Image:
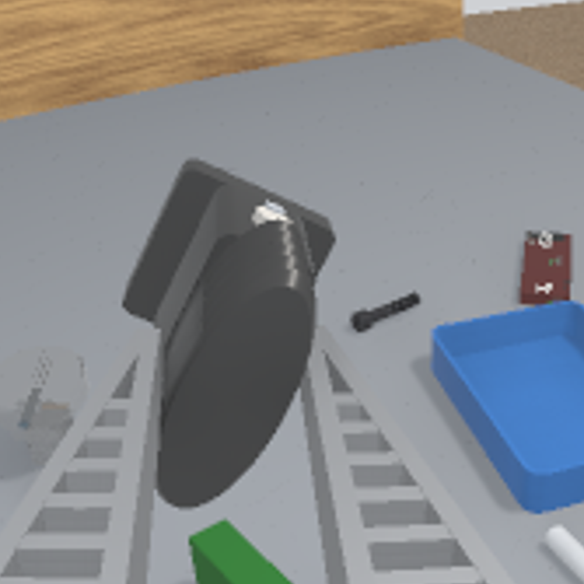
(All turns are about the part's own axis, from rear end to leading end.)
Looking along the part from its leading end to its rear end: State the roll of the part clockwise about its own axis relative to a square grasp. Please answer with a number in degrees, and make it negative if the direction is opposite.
-26
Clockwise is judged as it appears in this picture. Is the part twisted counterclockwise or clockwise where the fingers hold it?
clockwise
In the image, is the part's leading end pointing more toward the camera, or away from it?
away
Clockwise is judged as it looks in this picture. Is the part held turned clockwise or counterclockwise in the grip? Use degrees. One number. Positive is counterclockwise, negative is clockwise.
-26
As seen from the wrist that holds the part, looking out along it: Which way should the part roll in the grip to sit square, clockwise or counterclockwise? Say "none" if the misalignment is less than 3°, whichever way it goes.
counterclockwise
